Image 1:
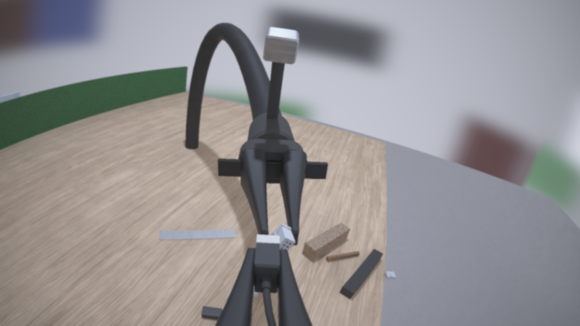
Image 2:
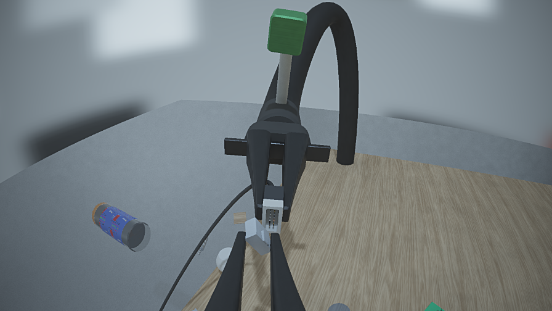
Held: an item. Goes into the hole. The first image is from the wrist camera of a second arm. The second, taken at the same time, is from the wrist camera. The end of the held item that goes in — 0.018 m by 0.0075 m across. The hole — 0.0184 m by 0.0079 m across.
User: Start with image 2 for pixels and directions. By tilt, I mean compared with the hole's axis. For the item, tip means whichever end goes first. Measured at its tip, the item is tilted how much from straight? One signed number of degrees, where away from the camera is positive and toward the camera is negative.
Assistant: -5°
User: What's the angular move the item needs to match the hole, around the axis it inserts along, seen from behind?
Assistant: 32 degrees clockwise
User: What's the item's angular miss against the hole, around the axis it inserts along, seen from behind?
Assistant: 32 degrees counterclockwise
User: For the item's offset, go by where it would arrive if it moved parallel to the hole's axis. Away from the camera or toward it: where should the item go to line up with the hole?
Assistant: Toward it
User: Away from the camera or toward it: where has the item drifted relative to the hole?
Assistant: Away from it
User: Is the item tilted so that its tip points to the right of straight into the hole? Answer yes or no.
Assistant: no
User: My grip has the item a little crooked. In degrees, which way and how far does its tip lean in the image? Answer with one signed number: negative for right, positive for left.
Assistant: 10°
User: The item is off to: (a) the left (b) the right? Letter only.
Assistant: a
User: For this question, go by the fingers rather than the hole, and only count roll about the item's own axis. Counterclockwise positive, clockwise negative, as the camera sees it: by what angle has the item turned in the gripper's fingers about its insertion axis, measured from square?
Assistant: 32°
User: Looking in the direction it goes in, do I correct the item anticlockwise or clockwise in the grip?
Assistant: clockwise
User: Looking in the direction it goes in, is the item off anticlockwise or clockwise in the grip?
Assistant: anticlockwise
